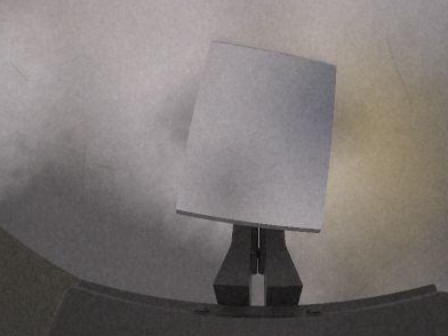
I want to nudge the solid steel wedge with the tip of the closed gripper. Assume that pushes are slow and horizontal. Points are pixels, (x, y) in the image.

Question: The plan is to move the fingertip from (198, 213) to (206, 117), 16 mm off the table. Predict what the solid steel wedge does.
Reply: It slides, and turns clockwise by about 55° (seen from above).

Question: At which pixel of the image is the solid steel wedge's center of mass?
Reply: (259, 141)

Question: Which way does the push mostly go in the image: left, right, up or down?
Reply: up
